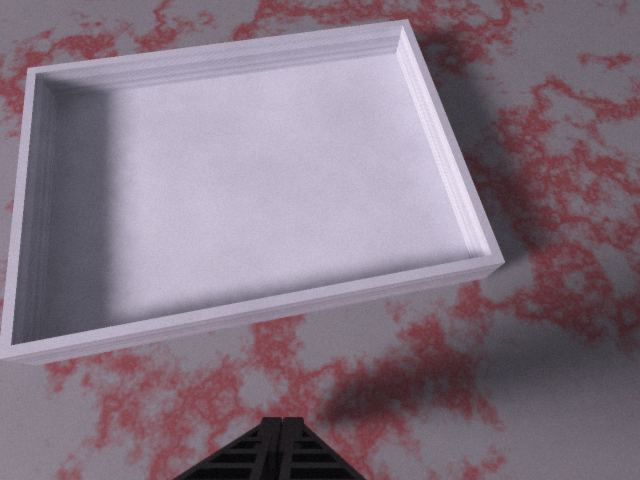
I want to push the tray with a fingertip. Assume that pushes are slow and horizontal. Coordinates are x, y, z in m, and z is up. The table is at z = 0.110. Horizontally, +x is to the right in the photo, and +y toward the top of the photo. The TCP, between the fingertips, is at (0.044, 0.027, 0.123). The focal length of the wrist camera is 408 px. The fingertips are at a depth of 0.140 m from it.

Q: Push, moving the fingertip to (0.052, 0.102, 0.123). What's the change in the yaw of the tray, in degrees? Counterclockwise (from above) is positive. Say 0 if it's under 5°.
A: 10
